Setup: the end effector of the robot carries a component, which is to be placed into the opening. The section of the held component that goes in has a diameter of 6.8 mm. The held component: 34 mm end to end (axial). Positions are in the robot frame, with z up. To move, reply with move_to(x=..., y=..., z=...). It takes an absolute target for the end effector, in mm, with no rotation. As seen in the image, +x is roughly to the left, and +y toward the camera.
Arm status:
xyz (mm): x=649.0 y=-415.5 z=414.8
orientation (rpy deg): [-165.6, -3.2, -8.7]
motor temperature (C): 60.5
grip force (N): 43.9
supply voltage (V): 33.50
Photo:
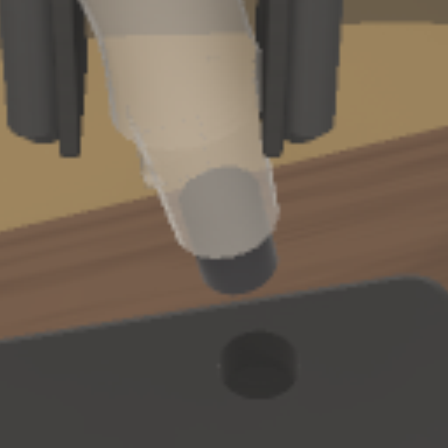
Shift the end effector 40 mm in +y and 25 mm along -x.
move_to(x=624.0, y=-375.5, z=414.8)

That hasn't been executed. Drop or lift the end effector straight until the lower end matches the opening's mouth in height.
move_to(x=649.0, y=-415.5, z=400.3)
